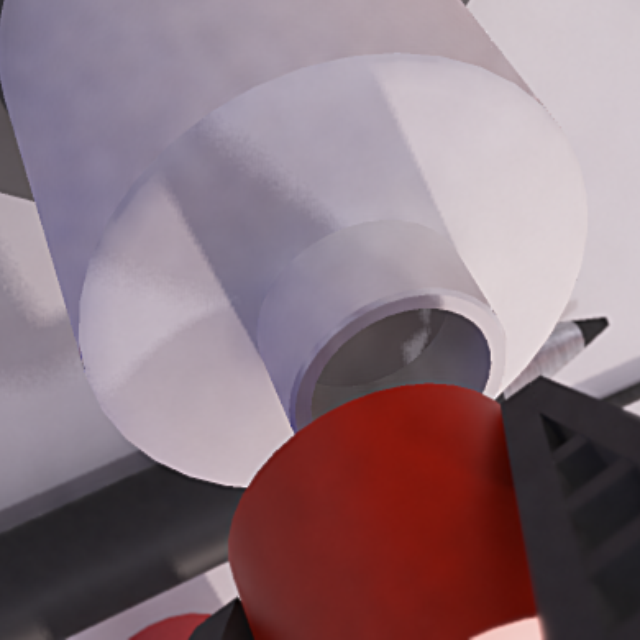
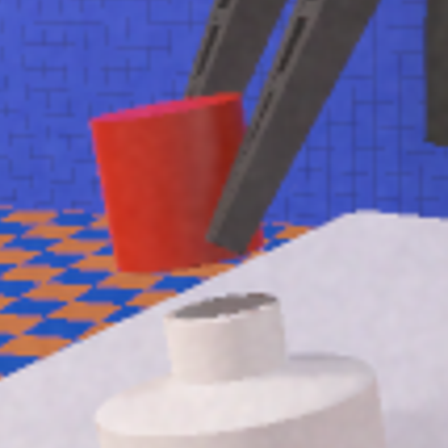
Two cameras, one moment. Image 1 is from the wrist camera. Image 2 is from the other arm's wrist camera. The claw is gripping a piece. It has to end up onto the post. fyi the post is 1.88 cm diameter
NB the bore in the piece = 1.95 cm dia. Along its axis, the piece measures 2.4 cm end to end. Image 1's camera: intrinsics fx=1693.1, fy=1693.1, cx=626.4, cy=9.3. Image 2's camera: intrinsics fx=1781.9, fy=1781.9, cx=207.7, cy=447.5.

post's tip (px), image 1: (403,385)
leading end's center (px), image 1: (382,506)
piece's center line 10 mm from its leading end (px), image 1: (426,600)
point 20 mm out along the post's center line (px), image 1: (494,560)
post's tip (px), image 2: (220,307)
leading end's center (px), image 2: (190,256)
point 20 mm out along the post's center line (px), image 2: (200,183)
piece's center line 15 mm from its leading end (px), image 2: (175,164)
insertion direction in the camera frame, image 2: [0.16, 0.95, 0.26]
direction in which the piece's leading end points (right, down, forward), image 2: [0.16, 0.95, 0.26]
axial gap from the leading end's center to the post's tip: 8.1 mm
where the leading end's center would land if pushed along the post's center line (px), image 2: (198,305)
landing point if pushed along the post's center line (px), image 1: (350,439)

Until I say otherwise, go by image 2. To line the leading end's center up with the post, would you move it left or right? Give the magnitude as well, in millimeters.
3.5 mm right

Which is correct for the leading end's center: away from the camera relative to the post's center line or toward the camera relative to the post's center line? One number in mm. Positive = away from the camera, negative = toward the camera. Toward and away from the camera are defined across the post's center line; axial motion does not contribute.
5.1

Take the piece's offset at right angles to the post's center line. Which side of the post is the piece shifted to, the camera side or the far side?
The far side, 5.1 mm.

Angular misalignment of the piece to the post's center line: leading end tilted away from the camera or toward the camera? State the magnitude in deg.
0°

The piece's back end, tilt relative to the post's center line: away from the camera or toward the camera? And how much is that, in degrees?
0°

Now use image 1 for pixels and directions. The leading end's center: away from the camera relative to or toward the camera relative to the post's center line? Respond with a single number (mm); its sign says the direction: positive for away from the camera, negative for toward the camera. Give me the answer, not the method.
2.6

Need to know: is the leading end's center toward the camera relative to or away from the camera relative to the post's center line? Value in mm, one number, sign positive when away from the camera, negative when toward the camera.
2.6

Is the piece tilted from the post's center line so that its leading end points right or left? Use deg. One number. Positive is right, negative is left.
0
